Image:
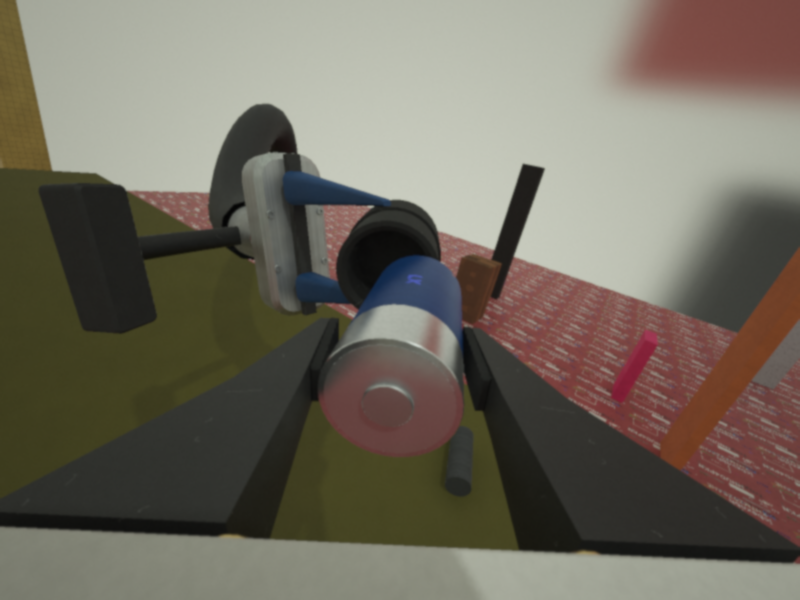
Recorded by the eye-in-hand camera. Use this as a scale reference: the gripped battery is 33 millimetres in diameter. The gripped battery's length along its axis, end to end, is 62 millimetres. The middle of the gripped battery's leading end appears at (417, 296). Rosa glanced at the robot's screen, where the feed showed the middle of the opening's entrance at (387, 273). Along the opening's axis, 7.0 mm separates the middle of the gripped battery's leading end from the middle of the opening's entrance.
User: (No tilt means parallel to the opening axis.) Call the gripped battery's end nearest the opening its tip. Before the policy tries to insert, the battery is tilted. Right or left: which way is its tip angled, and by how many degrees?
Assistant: Right, 5 degrees
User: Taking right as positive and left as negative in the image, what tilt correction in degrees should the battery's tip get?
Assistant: -5°
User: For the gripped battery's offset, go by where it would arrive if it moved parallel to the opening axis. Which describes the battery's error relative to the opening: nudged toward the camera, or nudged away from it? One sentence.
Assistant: It's nudged away from the camera.
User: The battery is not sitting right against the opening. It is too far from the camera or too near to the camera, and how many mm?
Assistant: Too far from the camera, by 4.7 mm.
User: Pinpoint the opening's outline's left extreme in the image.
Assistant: (346, 266)
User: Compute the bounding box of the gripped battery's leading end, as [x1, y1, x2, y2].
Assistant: [376, 255, 461, 334]
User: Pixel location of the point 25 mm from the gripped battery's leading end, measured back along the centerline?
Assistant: (409, 326)
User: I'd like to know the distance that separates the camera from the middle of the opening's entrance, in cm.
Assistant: 13.4 cm
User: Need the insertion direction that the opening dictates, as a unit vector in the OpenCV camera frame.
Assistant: [0.07, -0.40, 0.91]
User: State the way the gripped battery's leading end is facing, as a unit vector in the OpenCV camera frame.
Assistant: [0.16, -0.39, 0.91]
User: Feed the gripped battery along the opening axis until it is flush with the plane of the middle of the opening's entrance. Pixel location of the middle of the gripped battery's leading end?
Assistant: (418, 289)
